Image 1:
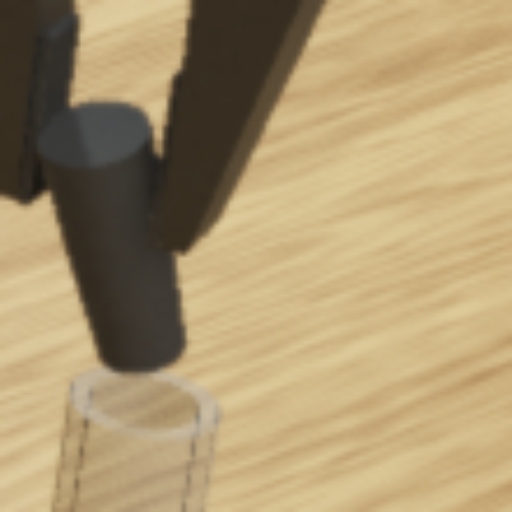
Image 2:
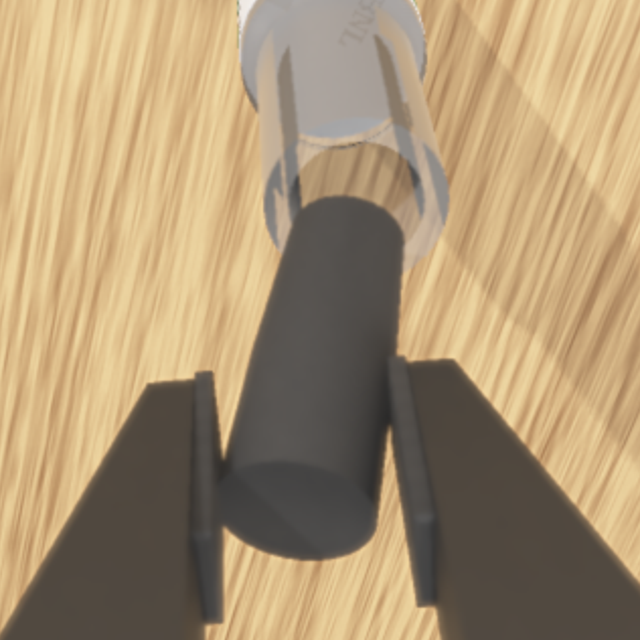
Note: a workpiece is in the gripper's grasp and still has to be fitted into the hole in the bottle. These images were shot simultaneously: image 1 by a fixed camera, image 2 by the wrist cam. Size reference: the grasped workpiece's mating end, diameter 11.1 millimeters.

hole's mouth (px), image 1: (144, 402)
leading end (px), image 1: (142, 347)
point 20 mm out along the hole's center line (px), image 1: (170, 233)
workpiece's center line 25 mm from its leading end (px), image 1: (98, 154)
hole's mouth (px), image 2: (356, 205)
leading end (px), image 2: (347, 238)
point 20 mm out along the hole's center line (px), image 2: (375, 326)
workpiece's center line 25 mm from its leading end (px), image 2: (300, 482)
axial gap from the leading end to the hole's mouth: 6.1 mm
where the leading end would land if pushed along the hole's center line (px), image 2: (342, 205)
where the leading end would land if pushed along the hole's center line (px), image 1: (134, 398)
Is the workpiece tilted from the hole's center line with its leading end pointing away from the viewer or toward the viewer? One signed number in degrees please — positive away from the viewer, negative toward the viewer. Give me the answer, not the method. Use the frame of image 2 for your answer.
-14.9
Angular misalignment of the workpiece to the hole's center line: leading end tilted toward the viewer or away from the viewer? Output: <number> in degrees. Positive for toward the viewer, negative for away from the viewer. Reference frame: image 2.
14.9
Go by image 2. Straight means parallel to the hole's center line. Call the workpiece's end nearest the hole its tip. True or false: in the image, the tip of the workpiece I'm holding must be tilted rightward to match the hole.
False
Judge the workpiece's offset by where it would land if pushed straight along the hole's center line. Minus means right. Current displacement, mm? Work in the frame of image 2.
1.2 mm
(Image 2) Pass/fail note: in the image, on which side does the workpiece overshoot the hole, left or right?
Left
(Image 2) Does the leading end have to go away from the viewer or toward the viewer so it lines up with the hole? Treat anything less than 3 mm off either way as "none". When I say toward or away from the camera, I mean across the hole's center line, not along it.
none
